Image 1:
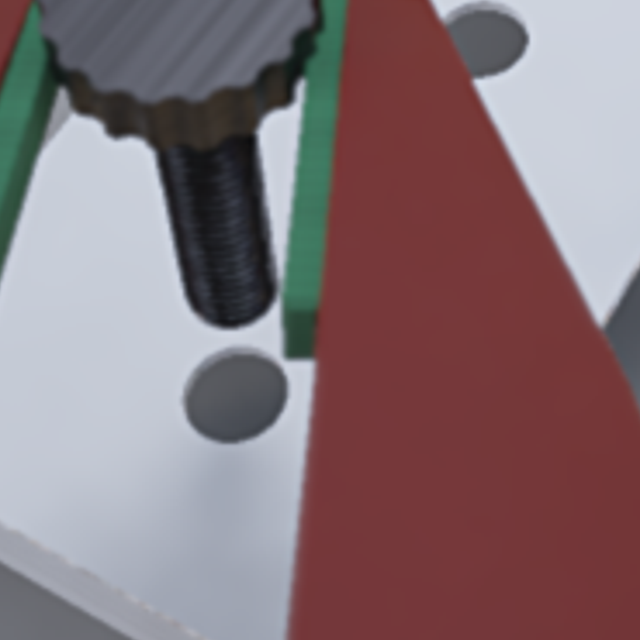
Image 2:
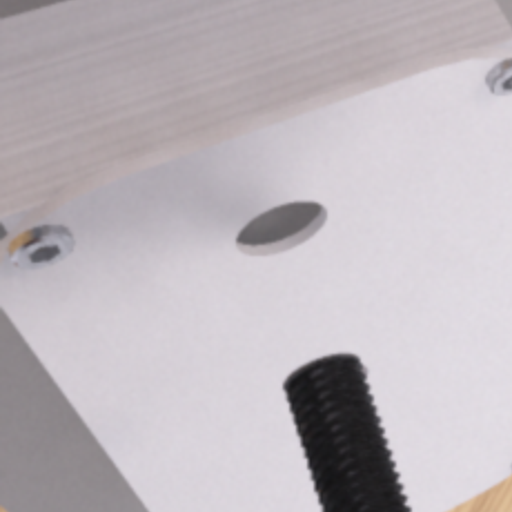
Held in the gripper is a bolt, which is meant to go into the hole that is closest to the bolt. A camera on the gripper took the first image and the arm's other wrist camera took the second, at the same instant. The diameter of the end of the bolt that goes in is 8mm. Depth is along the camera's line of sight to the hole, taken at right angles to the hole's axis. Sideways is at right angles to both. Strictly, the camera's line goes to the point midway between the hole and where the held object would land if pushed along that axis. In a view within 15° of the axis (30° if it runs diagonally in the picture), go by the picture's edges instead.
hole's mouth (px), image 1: (235, 393)
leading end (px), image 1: (232, 290)
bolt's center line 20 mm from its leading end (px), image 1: (208, 157)
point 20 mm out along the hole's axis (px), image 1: (189, 280)
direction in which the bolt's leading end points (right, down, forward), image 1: [0.01, 0.63, 0.78]
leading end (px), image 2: (321, 371)
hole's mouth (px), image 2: (282, 228)
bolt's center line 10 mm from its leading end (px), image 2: (349, 456)
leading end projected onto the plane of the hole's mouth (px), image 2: (265, 246)
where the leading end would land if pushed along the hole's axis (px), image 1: (268, 385)
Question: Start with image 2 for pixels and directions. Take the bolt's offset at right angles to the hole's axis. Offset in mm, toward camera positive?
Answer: -2.0 mm
